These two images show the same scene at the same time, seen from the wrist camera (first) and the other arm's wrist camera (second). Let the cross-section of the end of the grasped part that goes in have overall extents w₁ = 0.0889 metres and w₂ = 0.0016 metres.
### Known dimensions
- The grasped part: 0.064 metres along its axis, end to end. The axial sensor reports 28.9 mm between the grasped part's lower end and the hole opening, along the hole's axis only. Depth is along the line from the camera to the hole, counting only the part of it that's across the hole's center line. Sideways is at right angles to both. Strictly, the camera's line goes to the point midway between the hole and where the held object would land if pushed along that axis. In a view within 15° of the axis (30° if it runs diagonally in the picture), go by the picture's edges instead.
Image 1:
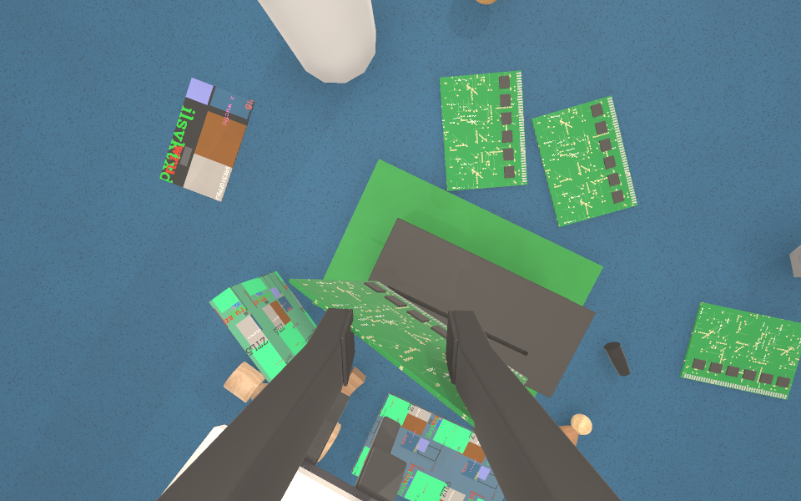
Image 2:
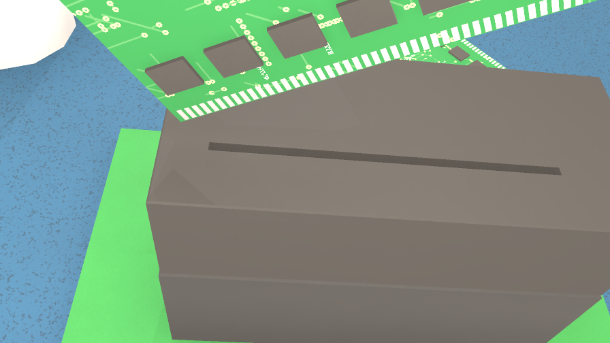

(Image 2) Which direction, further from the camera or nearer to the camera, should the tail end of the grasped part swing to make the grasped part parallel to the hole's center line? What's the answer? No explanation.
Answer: further
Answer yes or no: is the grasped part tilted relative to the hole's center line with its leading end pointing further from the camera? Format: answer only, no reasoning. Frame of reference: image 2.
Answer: yes
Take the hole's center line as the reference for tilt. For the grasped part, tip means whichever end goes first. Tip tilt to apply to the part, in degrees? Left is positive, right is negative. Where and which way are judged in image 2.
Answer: +27°
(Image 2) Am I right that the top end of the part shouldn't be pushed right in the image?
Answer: No
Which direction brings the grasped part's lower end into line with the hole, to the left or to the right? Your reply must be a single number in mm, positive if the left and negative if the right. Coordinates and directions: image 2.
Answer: -12.1
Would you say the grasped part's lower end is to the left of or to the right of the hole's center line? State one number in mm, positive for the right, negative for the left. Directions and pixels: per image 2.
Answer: -12.1
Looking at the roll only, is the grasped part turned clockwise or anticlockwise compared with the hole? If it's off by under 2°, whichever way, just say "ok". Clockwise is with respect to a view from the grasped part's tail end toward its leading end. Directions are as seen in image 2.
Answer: ok
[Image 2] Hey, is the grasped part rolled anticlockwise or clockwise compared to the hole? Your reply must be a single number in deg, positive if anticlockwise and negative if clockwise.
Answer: -1
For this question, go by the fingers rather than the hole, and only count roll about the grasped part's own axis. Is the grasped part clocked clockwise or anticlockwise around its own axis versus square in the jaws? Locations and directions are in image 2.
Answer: clockwise
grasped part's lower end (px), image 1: (443, 325)
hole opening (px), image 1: (457, 321)
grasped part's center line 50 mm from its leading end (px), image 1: (391, 337)
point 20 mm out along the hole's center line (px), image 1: (462, 331)
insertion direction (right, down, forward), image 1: [0.02, -0.07, 1.00]
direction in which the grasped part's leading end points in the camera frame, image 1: [0.49, 0.09, 0.86]
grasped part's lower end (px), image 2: (362, 66)
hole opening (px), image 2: (389, 159)
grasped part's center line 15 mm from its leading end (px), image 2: (336, 14)
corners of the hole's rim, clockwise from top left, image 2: (214, 142), (554, 167), (556, 175), (213, 150)
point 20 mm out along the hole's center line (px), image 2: (410, 102)
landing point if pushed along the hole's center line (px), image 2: (340, 154)
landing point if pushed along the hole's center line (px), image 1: (438, 311)
